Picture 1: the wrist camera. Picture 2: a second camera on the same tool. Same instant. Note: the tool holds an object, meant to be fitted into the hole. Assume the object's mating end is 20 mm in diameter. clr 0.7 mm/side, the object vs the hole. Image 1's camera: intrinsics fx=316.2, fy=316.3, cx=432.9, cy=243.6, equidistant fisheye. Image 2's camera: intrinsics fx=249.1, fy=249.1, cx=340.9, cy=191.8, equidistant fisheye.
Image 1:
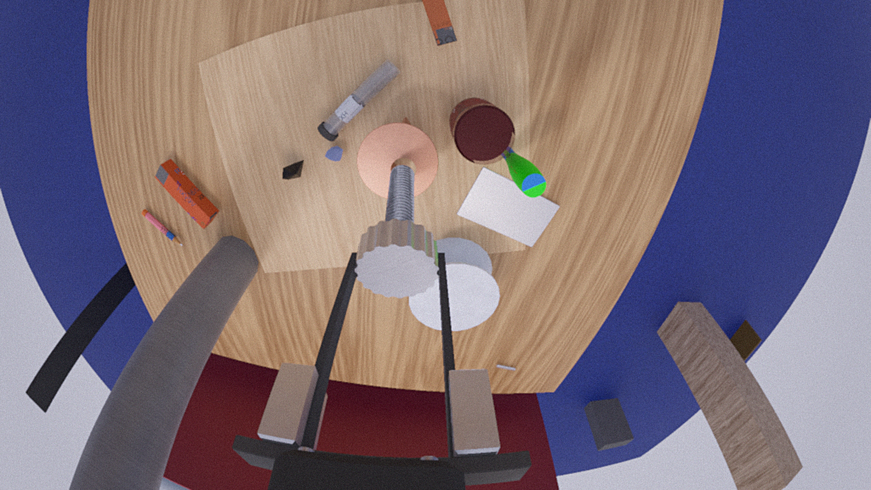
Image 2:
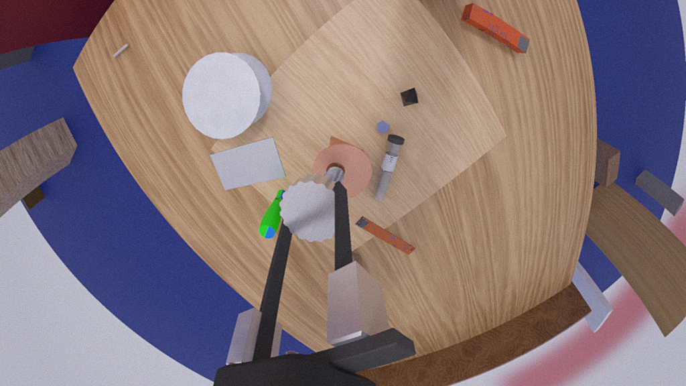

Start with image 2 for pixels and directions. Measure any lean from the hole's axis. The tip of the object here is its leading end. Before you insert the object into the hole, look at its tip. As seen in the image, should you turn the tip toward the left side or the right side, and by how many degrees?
The left side, 9 degrees
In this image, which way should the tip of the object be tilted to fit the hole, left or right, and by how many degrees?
Left, 9 degrees
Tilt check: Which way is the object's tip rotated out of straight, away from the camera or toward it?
The tip is rotated 10° away from the camera.
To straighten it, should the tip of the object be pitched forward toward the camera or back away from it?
The tip should be pitched forward toward the camera.
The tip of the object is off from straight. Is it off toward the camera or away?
away
